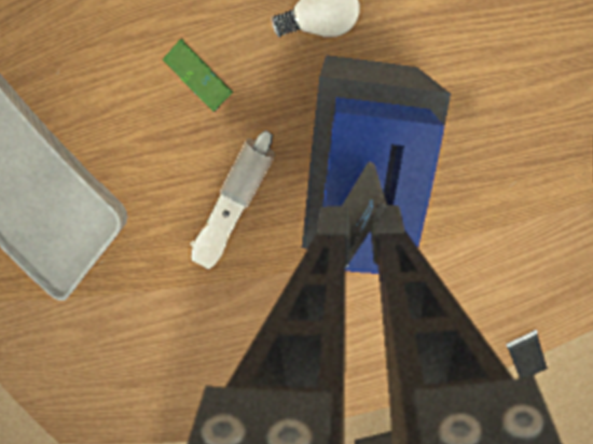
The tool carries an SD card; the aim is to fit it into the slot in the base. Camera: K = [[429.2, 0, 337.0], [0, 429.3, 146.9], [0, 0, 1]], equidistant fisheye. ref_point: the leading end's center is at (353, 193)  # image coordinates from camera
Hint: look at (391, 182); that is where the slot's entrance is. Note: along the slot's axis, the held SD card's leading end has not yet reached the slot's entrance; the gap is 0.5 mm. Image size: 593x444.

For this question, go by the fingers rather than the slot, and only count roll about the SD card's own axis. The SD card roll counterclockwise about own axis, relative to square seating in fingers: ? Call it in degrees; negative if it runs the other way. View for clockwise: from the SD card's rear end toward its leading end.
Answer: -30
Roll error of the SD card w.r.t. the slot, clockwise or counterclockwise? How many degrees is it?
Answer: 22 degrees clockwise
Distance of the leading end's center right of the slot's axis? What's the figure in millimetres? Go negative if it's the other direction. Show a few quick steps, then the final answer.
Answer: Leading end at (353, 193), slot at (391, 182)
Gap along the axis ≈ 0.5 mm
Pushed straight in, it lands at (353, 192)
Its miss has a component of 39.4 px left
Scale that way ≈ 3.08 px/mm
Offset = 39.4 / 3.08 = 12.8 mm
Answer: -12.8
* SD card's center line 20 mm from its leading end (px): (356, 221)
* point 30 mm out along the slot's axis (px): (403, 228)
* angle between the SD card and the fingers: 3 degrees
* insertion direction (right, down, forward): [0.01, -0.32, 0.95]
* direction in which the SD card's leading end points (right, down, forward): [-0.02, -0.29, 0.96]
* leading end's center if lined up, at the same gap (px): (391, 183)
